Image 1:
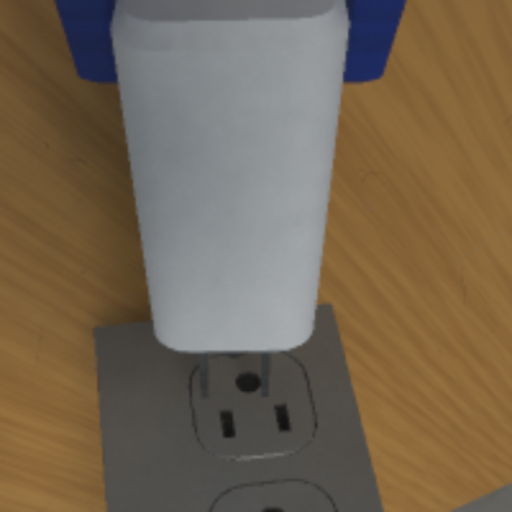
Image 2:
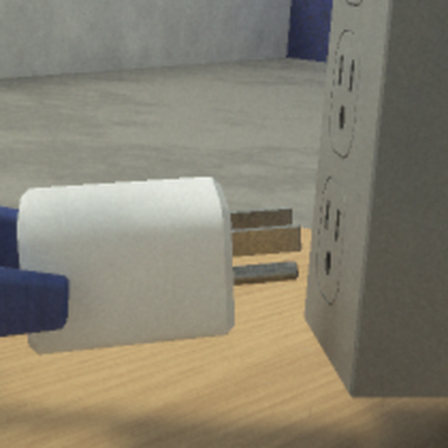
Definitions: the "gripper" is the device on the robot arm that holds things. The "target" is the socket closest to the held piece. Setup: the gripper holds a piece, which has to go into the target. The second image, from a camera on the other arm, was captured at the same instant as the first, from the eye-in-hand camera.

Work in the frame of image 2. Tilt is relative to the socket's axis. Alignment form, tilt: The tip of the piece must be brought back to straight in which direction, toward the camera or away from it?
The tip must be brought back 2° away from the camera.
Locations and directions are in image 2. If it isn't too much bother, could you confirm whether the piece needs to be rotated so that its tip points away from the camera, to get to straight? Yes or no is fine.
Yes
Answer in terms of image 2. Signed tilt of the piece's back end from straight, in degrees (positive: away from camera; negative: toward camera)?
+2°
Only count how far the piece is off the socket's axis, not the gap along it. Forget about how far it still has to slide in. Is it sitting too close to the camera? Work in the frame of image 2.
Yes
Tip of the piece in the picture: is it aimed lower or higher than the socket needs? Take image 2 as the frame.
higher
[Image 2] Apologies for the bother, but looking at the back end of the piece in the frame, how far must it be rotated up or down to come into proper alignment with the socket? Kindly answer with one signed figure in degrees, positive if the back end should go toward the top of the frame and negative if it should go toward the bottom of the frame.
+7°
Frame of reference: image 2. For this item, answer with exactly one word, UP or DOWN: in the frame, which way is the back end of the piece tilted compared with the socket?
DOWN
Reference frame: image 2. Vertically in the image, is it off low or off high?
Low
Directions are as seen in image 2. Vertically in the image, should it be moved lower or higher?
Higher
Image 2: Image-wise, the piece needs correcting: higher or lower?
Higher
